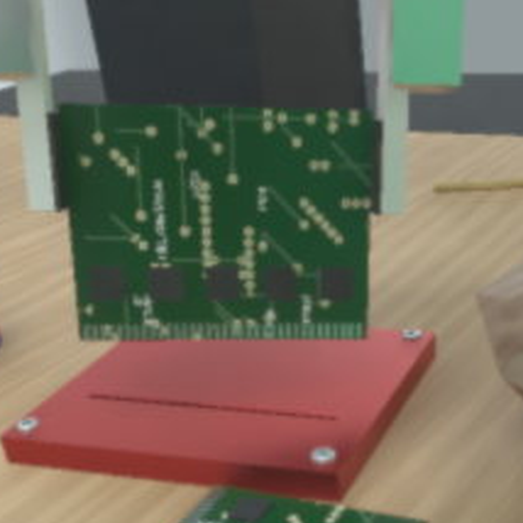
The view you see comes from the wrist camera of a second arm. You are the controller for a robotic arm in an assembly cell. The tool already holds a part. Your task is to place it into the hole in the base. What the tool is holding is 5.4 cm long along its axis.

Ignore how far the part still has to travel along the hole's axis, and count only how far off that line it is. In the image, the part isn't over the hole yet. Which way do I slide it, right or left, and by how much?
Left, 8 mm
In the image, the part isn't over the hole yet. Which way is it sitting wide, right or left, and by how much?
Right, 8 mm
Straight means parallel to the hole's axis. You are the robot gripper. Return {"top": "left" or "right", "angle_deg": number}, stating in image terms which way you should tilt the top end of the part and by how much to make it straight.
{"top": "left", "angle_deg": 8}
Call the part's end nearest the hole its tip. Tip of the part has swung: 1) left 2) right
1
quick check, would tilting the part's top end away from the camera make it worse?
yes
